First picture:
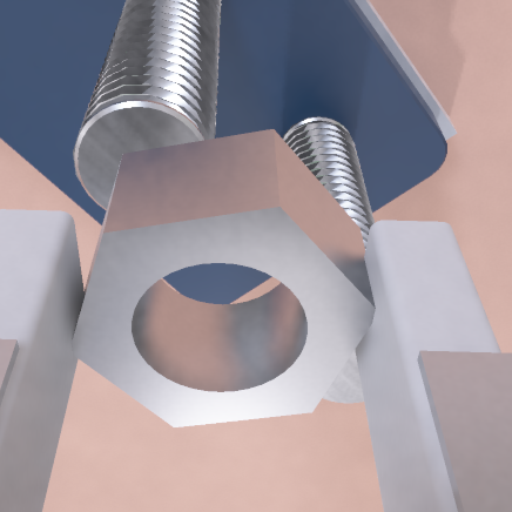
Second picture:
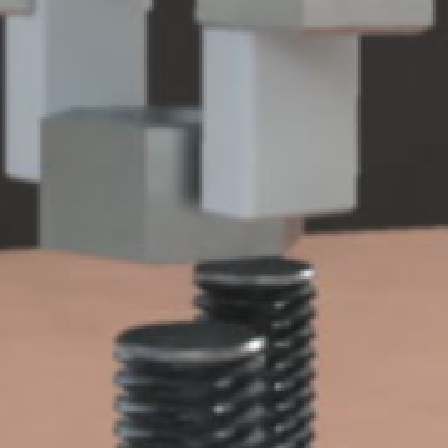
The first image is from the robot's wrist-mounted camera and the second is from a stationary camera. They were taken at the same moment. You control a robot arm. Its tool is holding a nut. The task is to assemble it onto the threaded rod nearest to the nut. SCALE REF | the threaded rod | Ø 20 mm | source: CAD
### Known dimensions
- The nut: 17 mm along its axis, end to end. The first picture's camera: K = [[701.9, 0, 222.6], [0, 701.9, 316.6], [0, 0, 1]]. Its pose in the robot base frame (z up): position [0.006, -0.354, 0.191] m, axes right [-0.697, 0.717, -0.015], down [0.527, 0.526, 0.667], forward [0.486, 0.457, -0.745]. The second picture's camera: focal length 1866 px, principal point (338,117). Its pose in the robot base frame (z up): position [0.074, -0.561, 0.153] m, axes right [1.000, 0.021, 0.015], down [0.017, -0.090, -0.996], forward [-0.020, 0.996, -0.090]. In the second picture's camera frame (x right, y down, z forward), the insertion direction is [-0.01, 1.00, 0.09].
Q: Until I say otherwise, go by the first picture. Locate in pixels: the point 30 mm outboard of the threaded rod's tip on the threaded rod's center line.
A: (115,309)
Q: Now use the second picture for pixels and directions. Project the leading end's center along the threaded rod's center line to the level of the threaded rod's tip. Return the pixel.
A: (174,315)
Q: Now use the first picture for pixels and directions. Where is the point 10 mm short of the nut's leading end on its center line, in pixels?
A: (220,294)
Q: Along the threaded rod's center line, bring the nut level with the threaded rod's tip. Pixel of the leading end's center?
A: (222,206)
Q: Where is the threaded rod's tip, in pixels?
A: (142,167)
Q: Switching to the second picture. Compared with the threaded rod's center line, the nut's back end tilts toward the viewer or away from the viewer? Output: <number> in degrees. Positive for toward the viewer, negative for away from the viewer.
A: 0
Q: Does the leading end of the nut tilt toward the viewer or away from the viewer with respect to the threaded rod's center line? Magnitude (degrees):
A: 0°
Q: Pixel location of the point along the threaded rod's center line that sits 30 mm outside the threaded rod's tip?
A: (192,100)
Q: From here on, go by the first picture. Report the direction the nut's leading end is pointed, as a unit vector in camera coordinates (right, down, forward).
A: [0.01, -0.67, 0.74]
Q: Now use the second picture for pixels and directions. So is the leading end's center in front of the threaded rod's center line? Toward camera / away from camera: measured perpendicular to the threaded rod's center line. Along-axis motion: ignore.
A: no
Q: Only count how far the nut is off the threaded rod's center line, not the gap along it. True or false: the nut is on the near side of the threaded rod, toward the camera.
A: False
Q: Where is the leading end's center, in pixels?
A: (175,242)
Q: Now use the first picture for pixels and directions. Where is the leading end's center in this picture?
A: (221,246)
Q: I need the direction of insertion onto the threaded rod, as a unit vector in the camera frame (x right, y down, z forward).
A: [0.01, -0.67, 0.74]
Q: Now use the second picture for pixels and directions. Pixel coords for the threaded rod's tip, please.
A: (190,335)
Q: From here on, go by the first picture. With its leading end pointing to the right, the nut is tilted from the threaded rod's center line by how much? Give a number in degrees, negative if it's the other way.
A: 0
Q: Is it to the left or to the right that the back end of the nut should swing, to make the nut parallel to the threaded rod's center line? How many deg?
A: 0°
